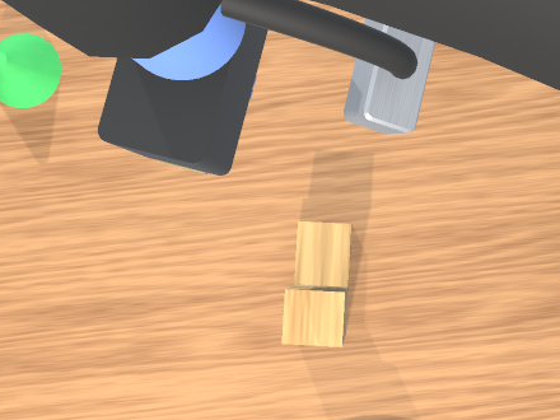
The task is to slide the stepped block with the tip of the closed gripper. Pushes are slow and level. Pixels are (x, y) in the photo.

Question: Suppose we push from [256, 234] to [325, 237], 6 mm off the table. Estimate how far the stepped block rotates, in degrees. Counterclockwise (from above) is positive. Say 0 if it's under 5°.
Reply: -30
